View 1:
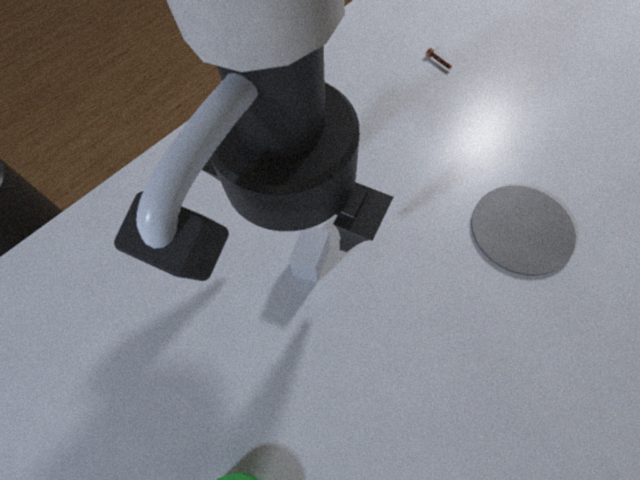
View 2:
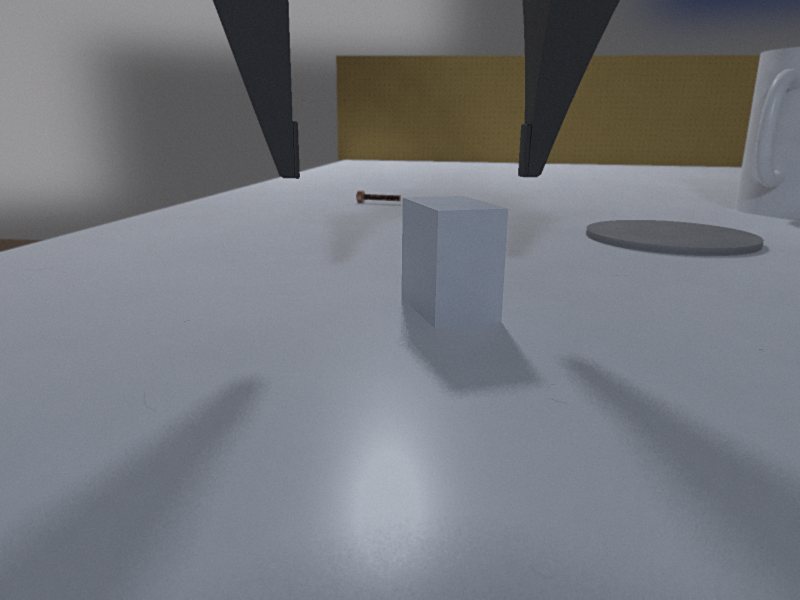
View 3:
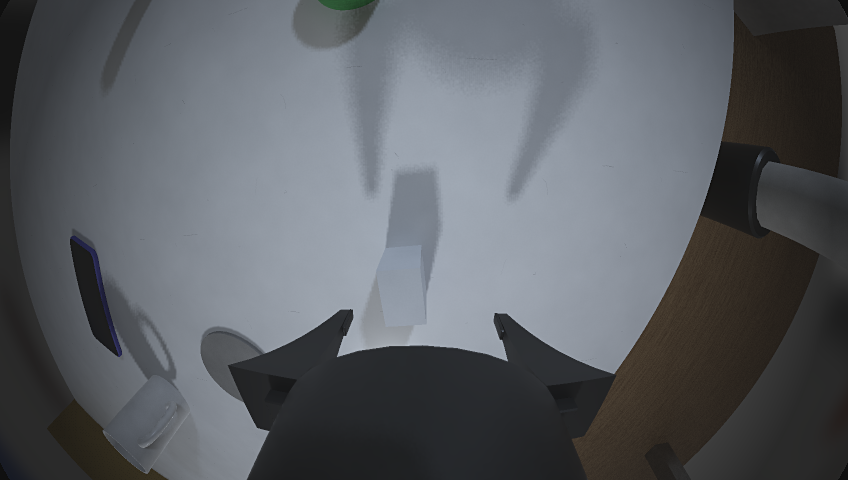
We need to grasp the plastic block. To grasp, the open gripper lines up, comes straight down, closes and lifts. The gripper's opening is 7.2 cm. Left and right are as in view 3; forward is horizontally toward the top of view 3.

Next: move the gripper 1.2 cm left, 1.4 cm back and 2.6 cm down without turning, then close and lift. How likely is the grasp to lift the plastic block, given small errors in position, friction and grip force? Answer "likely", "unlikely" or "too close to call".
too close to call

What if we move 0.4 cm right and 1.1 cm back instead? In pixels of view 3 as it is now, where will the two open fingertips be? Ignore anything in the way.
[362, 331] and [498, 334]

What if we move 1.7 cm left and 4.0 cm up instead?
[294, 359] and [470, 371]
